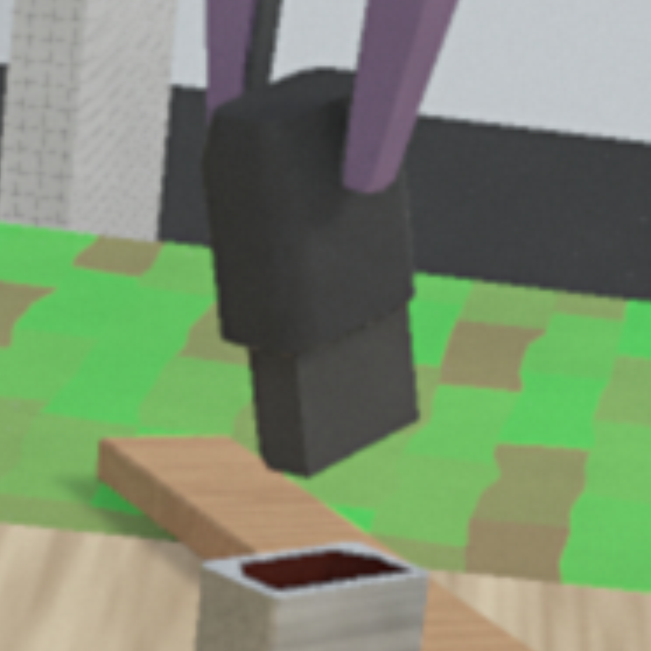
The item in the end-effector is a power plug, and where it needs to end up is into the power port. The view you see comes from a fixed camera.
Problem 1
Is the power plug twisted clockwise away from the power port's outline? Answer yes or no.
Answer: No

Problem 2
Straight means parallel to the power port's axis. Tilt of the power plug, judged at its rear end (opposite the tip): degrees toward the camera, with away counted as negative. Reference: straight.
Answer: 6.3°

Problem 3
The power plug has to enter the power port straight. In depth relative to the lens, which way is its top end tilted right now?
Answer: Toward the lens

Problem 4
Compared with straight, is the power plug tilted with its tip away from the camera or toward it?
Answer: It's tilted with its tip away from the camera.

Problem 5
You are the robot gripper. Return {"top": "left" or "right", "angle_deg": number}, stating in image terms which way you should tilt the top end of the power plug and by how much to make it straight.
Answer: {"top": "right", "angle_deg": 11.2}

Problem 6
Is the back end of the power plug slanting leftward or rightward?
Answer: It slants leftward.
